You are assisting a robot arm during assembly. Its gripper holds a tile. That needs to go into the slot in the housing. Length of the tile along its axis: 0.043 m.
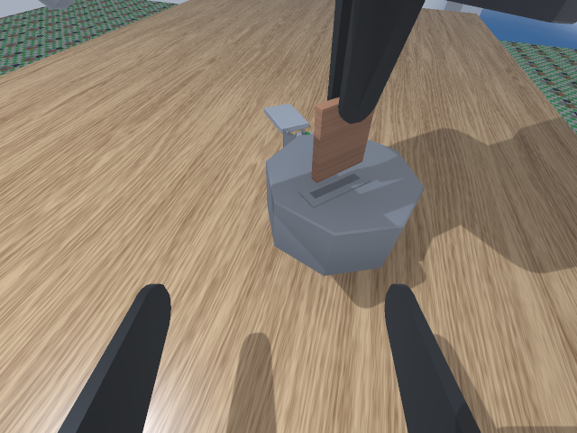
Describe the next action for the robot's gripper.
Swing the tile's top 3° right, pivoting on its bottom. Shift the tile 1 mm right and 5 mm toward the camera. Then guide it straight in.

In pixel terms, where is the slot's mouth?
x=335, y=184

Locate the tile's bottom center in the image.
x=337, y=170

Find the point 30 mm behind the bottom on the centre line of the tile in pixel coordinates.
x=344, y=123

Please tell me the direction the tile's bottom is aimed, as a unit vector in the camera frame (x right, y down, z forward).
[0.02, 0.65, 0.76]

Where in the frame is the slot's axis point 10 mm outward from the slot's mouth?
x=338, y=171

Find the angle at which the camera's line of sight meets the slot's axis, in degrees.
49°

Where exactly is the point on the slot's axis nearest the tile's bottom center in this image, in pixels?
x=337, y=175

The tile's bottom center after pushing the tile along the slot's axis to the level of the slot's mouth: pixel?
x=335, y=179

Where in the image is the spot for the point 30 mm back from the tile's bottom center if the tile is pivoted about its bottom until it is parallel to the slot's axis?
x=347, y=122
